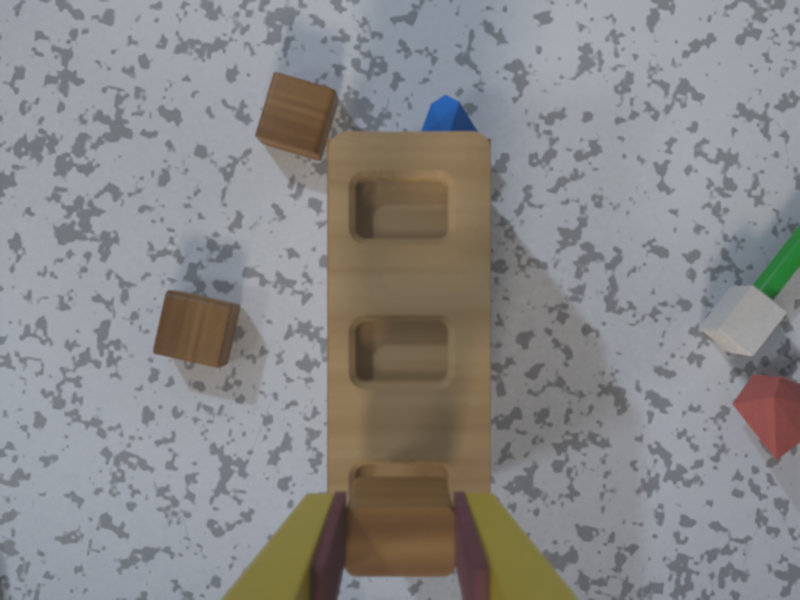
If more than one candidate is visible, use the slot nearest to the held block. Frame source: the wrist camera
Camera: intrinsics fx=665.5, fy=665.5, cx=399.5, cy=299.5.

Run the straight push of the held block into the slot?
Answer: Yes. It's lined up and straight, so slide it straight in.
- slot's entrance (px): [401, 496]
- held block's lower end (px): [399, 506]
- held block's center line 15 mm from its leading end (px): [399, 527]
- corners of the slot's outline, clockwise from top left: [354, 465], [449, 465], [449, 528], [354, 528]
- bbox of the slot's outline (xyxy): [354, 465, 449, 528]
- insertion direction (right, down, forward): [0.00, 0.00, 1.00]
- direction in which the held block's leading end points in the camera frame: [0.00, 0.00, 1.00]

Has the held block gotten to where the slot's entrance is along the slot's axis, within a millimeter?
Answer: no
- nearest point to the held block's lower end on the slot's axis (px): [401, 507]
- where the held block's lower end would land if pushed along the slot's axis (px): [400, 495]
